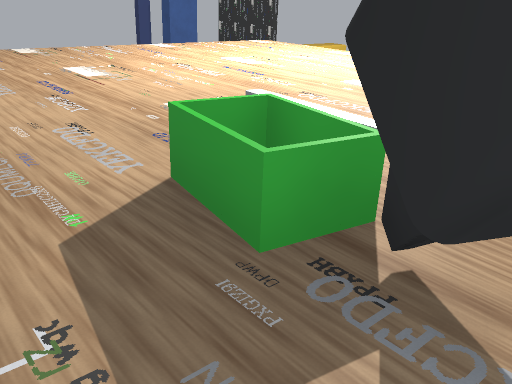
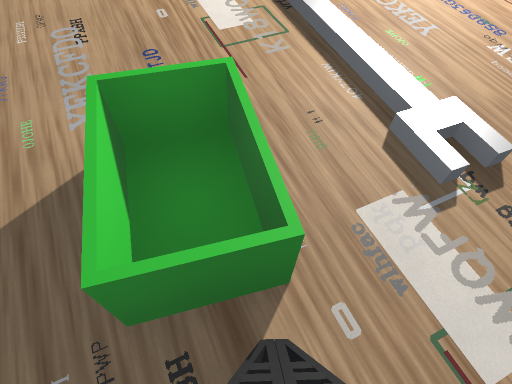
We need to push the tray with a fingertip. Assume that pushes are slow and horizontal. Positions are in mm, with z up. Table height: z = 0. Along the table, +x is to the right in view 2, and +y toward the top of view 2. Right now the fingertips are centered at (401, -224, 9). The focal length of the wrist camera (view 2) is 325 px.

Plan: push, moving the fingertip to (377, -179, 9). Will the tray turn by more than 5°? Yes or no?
No

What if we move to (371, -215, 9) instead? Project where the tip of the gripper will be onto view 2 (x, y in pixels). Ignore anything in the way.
(186, 328)

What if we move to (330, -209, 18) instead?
(60, 305)
